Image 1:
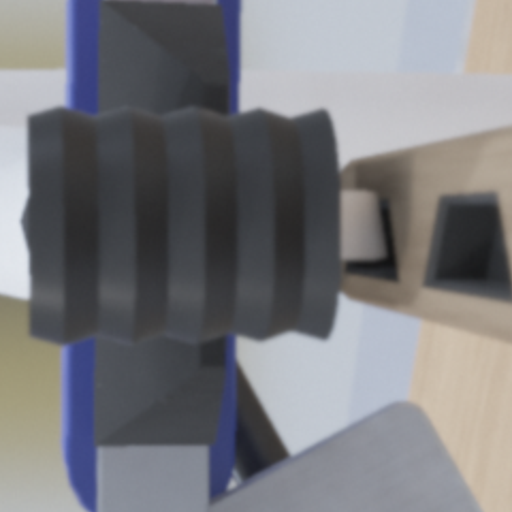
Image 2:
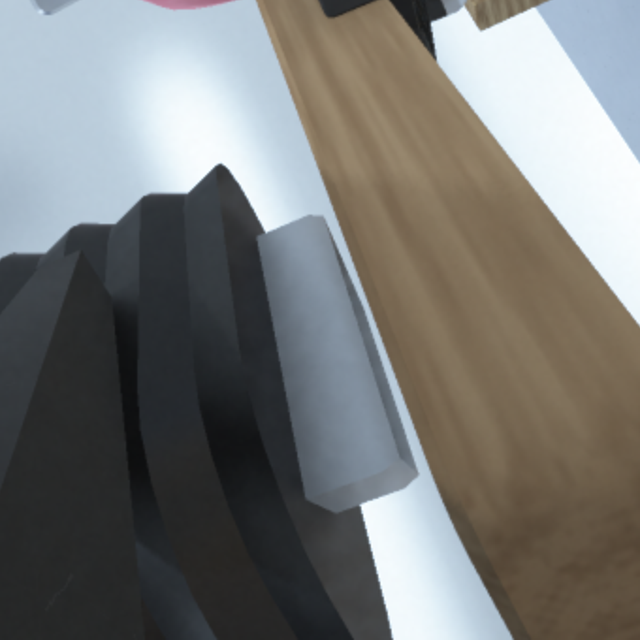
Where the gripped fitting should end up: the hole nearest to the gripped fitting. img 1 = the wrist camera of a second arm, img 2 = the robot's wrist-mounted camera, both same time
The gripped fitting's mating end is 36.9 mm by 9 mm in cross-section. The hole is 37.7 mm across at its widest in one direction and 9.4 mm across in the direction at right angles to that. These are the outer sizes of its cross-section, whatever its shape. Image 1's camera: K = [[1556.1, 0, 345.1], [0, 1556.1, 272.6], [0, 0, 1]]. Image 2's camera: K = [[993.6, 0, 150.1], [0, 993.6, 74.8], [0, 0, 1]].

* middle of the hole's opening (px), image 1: [370, 238]
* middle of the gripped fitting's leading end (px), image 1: [359, 224]
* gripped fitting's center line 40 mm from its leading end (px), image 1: [76, 225]
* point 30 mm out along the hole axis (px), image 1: [163, 235]
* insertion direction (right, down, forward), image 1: [0.98, 0.01, 0.18]
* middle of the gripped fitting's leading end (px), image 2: [371, 349]
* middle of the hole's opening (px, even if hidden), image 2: [394, 344]
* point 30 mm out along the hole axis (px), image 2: [97, 469]
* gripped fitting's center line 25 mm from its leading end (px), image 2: [130, 442]
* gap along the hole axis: 2.3 mm
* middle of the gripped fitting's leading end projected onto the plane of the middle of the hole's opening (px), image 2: [395, 339]
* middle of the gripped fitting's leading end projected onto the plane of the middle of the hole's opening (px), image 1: [374, 224]
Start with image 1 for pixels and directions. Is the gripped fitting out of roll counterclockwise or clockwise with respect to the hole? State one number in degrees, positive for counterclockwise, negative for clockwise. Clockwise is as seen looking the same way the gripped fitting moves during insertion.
0
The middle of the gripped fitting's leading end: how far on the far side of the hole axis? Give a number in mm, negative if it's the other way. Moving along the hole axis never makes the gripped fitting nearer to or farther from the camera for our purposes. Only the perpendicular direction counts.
-3.1
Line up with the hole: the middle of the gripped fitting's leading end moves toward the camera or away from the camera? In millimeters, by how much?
away, 3.1 mm
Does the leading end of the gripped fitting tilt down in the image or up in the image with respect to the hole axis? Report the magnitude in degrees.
up, 1 deg
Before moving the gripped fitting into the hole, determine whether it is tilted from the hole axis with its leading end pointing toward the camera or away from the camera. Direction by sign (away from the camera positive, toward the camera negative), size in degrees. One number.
1
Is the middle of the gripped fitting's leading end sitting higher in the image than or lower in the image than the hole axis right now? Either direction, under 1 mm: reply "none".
higher
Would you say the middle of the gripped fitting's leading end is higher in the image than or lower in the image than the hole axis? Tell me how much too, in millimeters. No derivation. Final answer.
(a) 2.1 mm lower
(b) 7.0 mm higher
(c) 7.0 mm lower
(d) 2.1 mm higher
d
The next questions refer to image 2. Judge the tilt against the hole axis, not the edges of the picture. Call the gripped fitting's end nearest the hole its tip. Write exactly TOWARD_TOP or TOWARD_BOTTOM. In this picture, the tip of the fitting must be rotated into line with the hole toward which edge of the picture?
TOWARD_TOP
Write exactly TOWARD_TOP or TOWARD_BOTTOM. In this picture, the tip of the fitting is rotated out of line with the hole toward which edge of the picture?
TOWARD_BOTTOM
